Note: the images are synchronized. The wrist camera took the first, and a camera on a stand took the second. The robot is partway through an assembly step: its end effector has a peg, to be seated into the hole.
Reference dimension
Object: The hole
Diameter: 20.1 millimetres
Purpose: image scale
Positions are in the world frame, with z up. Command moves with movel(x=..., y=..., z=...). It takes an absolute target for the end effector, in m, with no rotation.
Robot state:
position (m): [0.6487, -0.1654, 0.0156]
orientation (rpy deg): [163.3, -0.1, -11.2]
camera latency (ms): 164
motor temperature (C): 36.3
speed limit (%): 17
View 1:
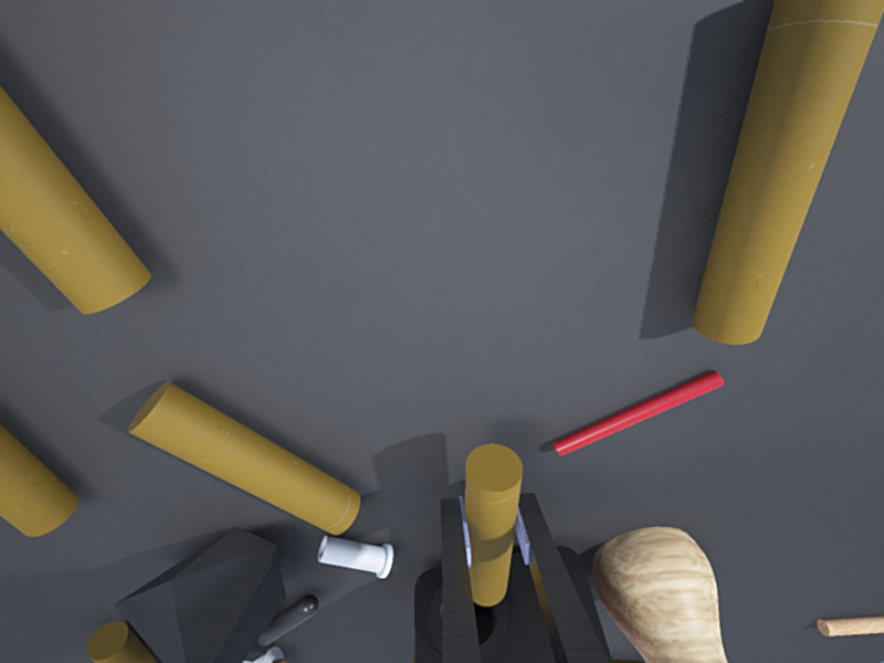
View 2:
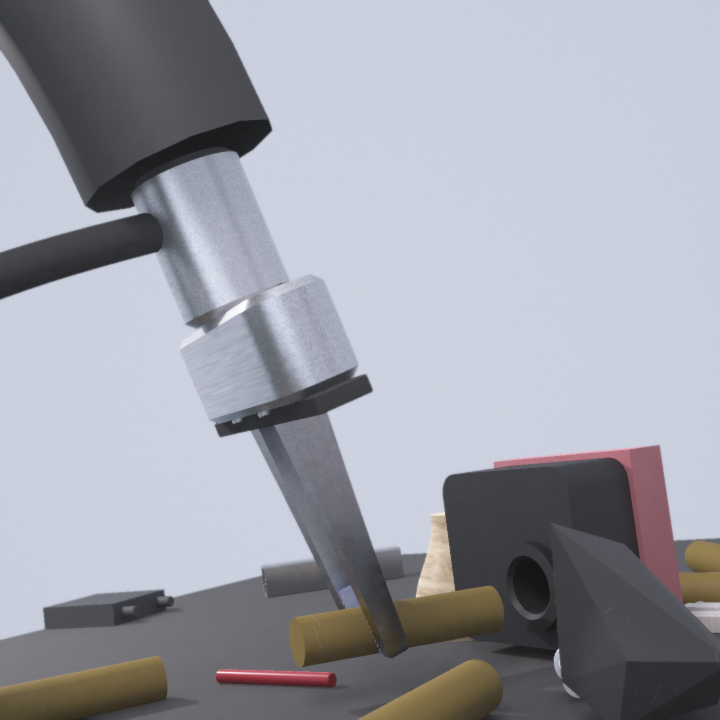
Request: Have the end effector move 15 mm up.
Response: movel(x=0.6487, y=-0.1654, z=0.0306)
